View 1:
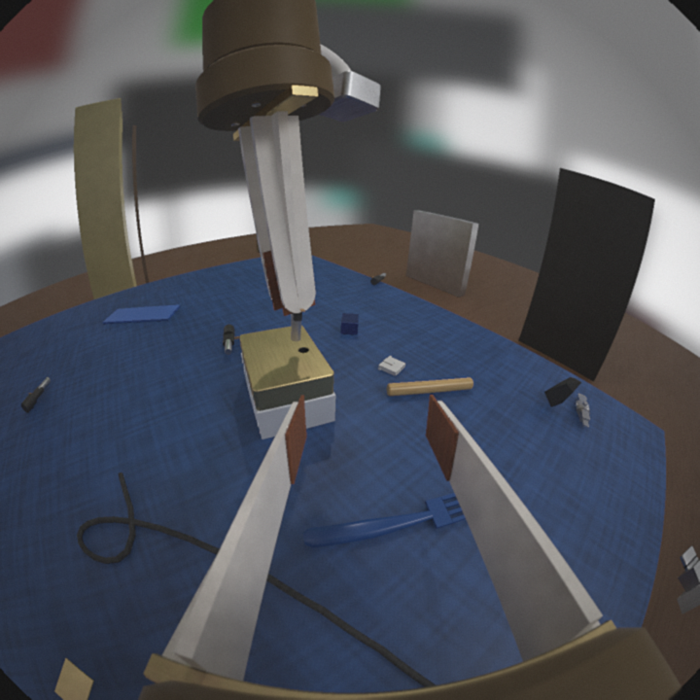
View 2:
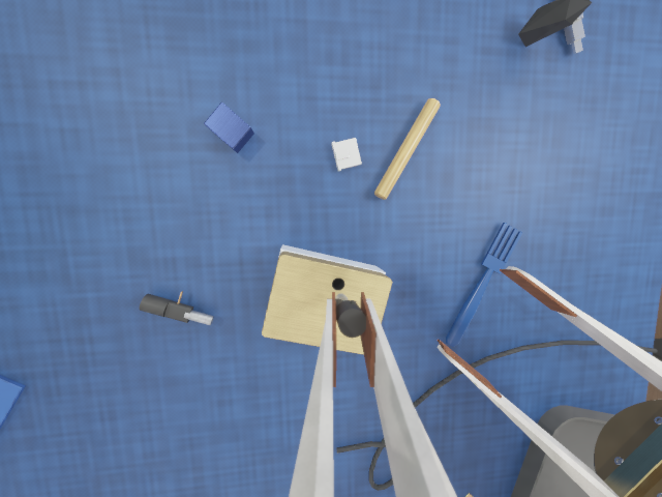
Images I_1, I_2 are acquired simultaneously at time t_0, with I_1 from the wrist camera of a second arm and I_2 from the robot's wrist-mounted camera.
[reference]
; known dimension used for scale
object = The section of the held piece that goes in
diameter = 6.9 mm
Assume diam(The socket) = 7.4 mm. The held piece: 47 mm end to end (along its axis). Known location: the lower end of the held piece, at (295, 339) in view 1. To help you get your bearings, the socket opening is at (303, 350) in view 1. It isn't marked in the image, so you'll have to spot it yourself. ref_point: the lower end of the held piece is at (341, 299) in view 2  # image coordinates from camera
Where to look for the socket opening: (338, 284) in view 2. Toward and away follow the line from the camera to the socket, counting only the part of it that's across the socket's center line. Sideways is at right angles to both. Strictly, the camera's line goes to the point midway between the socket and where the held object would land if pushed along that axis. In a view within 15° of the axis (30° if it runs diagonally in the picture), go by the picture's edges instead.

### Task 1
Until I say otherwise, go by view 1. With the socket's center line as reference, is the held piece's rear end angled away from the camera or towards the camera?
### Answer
away
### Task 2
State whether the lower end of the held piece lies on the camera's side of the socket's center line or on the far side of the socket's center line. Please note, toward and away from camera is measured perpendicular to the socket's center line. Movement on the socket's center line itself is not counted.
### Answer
camera's side
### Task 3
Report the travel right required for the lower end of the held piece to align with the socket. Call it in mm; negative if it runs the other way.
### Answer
5.3
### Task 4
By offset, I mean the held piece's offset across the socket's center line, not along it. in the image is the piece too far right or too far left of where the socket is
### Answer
too far left
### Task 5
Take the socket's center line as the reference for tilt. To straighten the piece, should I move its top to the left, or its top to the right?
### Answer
Top to the left
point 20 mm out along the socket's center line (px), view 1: (303, 325)
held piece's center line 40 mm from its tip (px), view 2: (350, 318)
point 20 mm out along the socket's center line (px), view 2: (343, 293)
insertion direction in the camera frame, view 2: [-0.12, -0.13, 0.98]
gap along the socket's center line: 10.7 mm
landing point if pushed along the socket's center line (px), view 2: (338, 293)
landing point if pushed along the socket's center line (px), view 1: (296, 352)
